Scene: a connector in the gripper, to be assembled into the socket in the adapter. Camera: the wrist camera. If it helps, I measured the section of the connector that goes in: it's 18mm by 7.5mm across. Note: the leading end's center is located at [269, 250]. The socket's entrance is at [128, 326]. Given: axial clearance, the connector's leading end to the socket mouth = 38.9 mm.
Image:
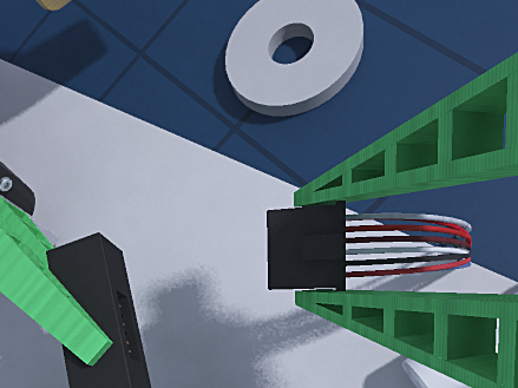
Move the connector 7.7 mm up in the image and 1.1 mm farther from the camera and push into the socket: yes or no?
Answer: No. That move goes the wrong way. Tilt the connector's tail end 15 deg up in the image and 6 deg farther from the camera, pivoting on its leading end. Twist it 16 deg clockwise, as seen from its tail end. Move the connector 7.7 mm down in the image and 1.1 mm farther from the camera. Then slide it straight in.

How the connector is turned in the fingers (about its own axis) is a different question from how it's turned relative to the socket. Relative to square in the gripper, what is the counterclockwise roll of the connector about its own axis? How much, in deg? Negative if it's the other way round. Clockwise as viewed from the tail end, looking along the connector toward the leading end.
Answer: -1

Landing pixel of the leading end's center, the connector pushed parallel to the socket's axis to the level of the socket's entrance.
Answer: [118, 298]
